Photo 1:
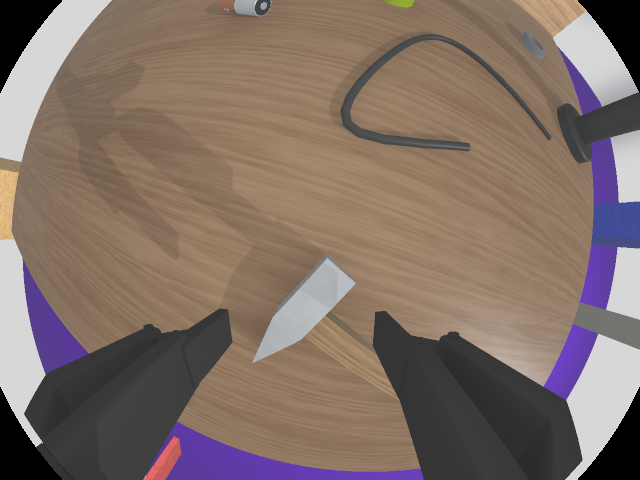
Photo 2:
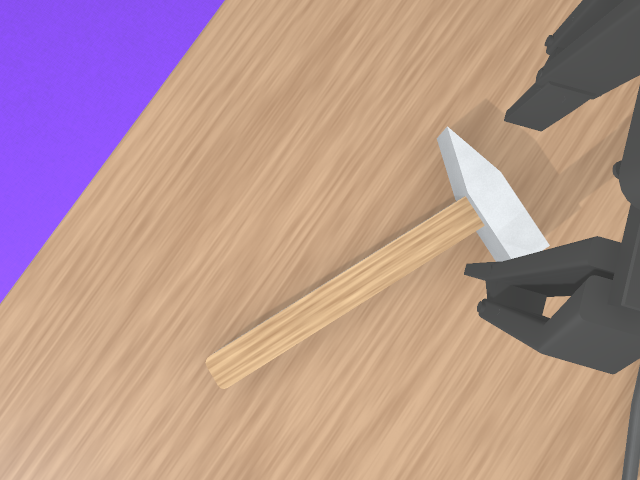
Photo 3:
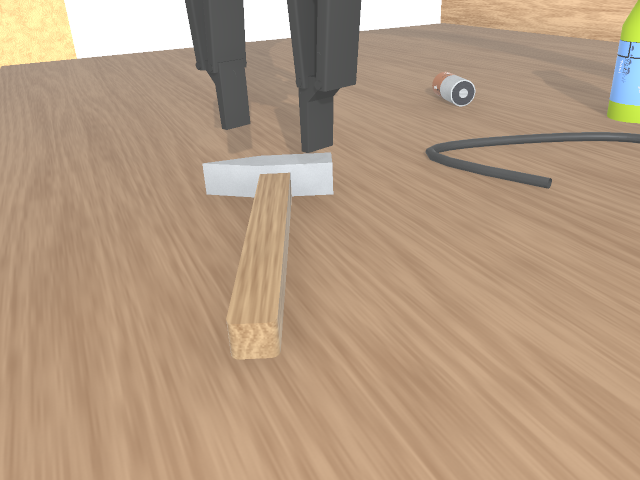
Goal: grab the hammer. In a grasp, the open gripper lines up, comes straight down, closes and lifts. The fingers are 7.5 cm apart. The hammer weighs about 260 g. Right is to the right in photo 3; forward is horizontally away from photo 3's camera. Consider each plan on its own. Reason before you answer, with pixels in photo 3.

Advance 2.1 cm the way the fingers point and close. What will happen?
Open fingertips: (242, 157) and (315, 181)
Their height above the table: 1.7 cm
Way in: clear.
The fingers overlap it by 0.5 cm from their tips.
Width at the pads: 4.1 cm
Once gripped, the pads press on it head-on.
Weight: about 260 g
Center of mass: (279, 181), 1.1 cm horizontally from the middle of where it's gripped
The pads can hold that.
Answer: It's held firmly, and lifts cleanly.

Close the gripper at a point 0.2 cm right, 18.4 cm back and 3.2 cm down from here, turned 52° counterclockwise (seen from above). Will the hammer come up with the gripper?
Open fingertips: (145, 369) and (353, 350)
Their height above the table: 0.6 cm
Way in: clear.
The fingers overlap it by 1.0 cm from their tips.
They meet a corner or a slope.
That's too steep for friction to hold.
Answer: No

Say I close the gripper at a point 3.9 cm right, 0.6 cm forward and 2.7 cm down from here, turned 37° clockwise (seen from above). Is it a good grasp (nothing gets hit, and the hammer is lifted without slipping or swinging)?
Open fingertips: (330, 154) and (345, 191)
Their height above the table: 1.1 cm
Way in: clear.
The fingers overlap it by 1.0 cm from their tips.
Width at the pads: 2.1 cm
Once gripped, the pads press on it head-on.
Weight: about 260 g
Center of mass: (279, 181), 3.4 cm horizontally from the middle of where it's gripped
The pads can hold that.
Answer: Yes
